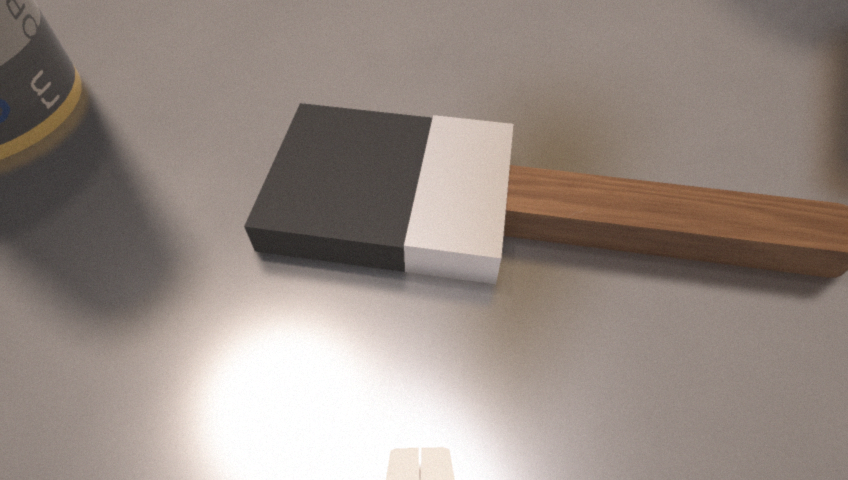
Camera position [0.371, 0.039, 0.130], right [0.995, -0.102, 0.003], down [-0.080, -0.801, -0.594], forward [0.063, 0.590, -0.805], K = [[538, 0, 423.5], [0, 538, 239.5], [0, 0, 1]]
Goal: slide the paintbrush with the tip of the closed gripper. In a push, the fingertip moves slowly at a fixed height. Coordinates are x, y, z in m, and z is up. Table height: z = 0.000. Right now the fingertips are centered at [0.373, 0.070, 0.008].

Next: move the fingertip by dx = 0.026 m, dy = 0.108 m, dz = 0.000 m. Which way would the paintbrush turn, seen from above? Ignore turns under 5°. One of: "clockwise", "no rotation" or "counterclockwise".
clockwise

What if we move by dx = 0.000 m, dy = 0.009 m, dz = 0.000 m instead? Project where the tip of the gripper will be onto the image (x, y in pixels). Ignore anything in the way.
[416, 412]
